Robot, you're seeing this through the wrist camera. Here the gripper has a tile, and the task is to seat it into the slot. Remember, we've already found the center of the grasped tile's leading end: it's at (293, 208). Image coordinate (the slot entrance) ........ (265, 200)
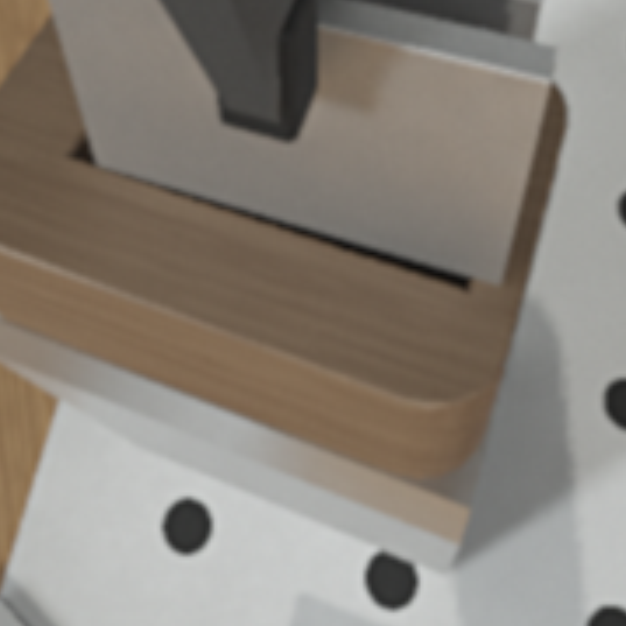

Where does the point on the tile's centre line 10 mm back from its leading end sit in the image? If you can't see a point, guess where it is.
(291, 165)

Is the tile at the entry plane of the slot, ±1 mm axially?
Yes

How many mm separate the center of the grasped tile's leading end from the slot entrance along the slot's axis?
0 mm

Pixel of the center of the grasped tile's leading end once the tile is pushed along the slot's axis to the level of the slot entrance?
(293, 209)

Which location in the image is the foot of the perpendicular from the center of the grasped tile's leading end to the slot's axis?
(265, 200)

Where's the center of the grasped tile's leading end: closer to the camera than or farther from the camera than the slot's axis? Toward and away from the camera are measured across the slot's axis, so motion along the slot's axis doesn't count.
Closer

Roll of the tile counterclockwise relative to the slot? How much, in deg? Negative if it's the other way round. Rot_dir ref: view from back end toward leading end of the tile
2

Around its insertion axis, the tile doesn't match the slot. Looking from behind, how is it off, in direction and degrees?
Counter-clockwise by 2°

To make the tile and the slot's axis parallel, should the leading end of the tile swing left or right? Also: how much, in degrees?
0°
